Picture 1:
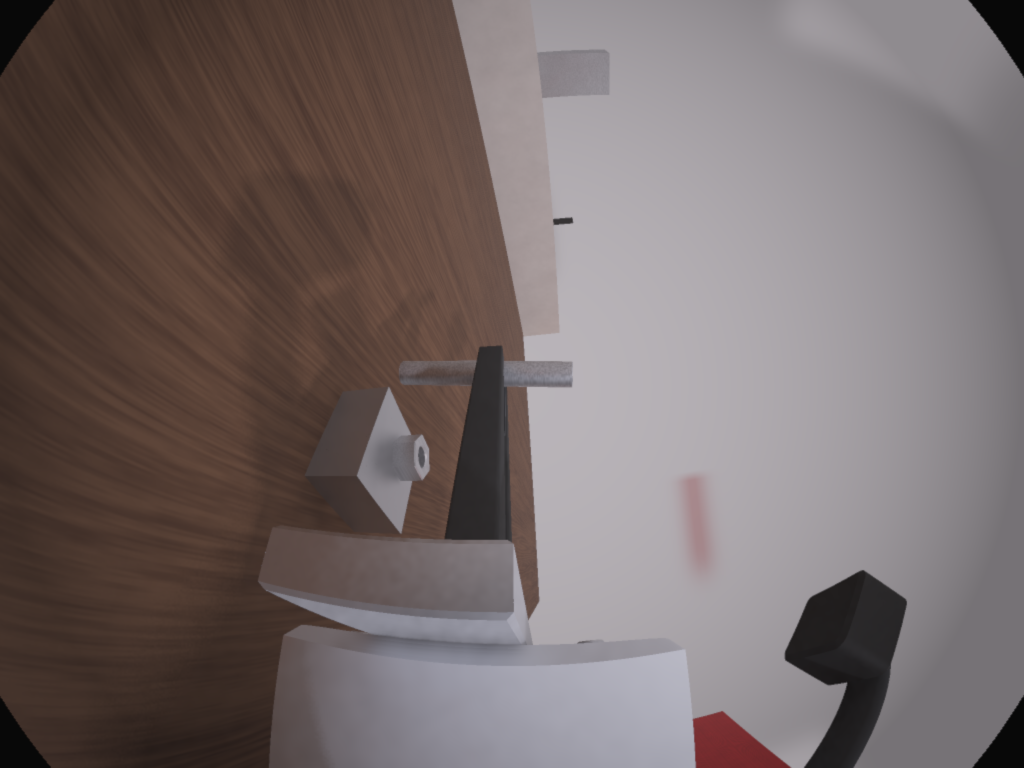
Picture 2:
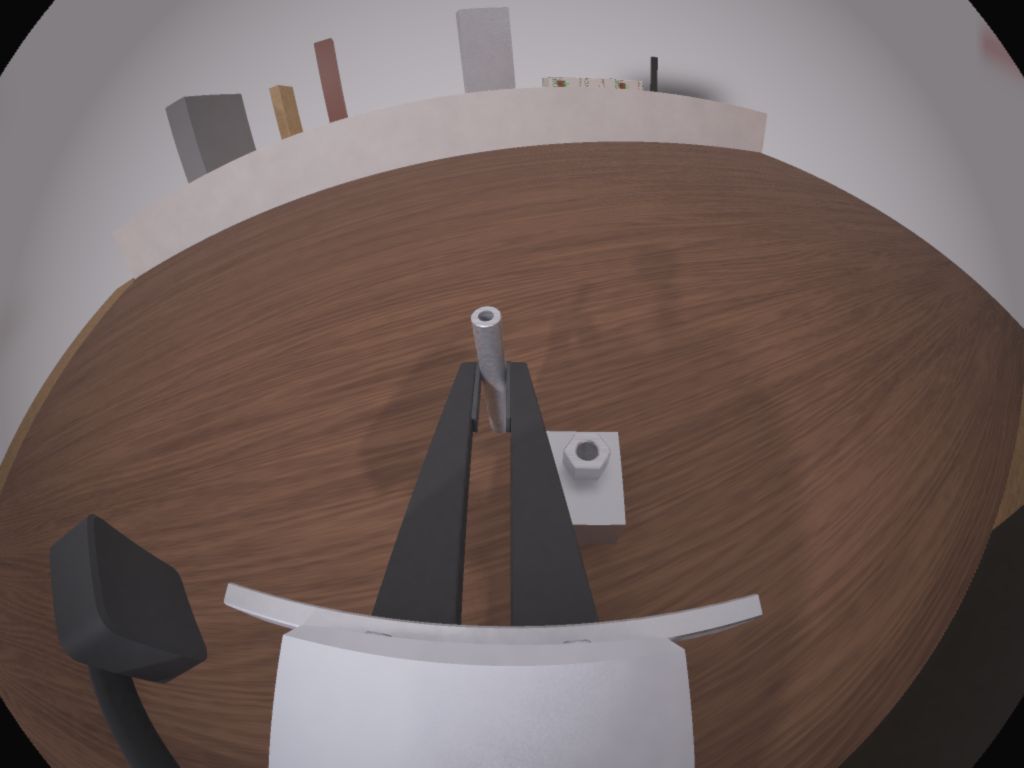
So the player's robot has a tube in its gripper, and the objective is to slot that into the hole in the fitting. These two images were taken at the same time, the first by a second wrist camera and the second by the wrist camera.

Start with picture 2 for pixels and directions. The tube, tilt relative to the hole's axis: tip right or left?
Left

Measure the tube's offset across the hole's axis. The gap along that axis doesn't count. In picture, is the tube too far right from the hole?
No

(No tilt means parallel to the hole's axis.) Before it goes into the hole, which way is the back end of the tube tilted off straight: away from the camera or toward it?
The back end is tilted 7.5° toward the camera.

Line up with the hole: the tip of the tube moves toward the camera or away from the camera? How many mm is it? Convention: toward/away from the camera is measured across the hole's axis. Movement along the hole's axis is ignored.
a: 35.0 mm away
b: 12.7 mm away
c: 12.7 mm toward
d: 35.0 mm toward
c
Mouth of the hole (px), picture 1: x=422, y=457
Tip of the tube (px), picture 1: x=404, y=372
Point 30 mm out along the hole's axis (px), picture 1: x=494, y=452
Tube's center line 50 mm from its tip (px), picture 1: x=541, y=374
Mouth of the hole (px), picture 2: x=587, y=450
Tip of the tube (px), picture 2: x=500, y=424
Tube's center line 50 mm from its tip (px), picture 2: x=489, y=341
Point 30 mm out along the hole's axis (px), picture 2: x=594, y=399
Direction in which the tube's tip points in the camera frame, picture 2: [0.05, 0.59, 0.80]
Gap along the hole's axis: 1.8 mm
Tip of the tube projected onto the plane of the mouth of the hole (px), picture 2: x=501, y=426
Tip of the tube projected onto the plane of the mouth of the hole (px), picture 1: x=399, y=373
